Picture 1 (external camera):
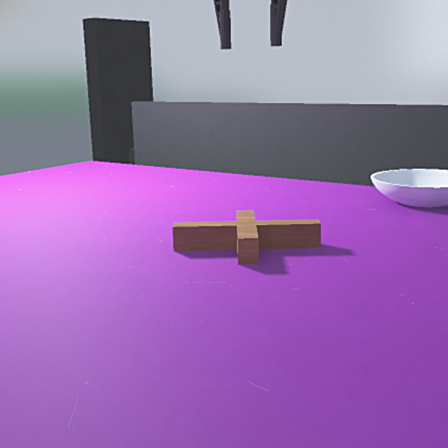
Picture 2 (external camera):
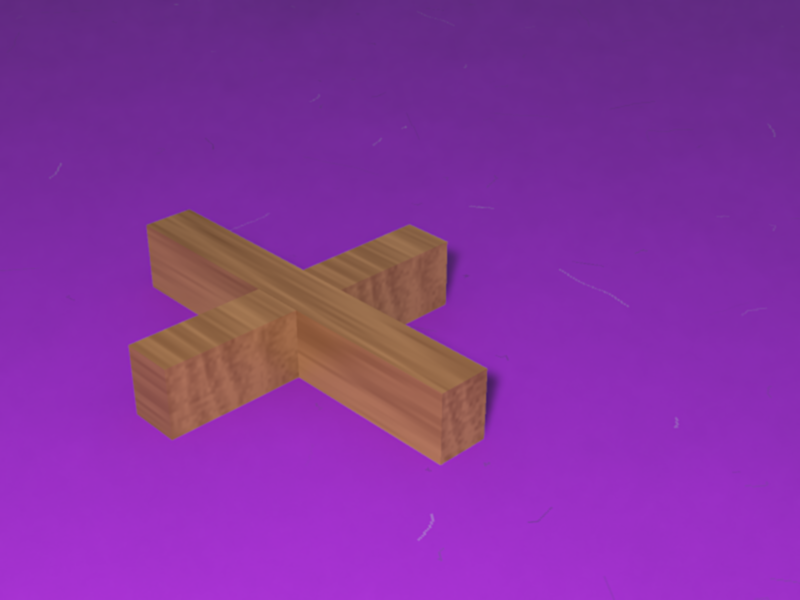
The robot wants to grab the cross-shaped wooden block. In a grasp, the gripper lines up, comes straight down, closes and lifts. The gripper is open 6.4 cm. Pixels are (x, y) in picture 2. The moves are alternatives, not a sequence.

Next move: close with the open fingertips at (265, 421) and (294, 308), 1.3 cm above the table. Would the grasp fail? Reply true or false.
true

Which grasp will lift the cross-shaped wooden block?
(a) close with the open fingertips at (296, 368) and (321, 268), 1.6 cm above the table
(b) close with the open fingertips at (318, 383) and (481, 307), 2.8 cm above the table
(a)

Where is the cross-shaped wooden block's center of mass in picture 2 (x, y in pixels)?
(301, 323)
